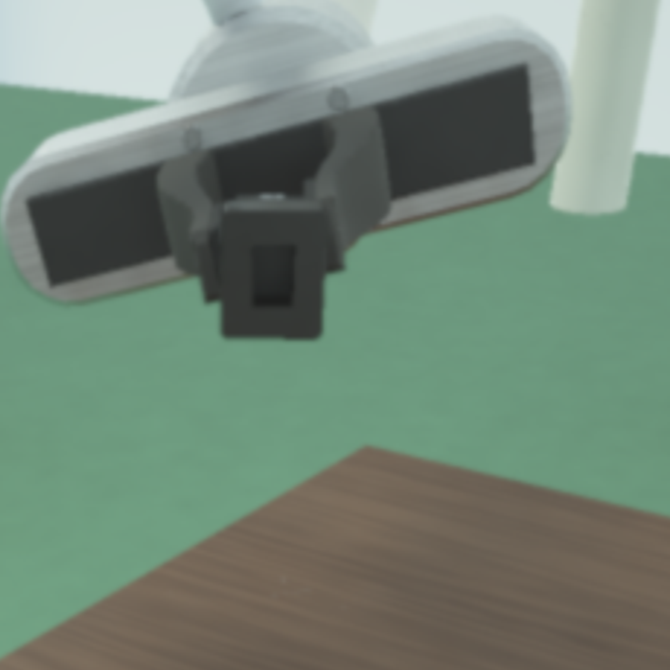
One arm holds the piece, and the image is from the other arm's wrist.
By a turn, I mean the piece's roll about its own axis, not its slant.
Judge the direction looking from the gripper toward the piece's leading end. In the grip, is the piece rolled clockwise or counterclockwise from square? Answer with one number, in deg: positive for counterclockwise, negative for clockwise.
+13
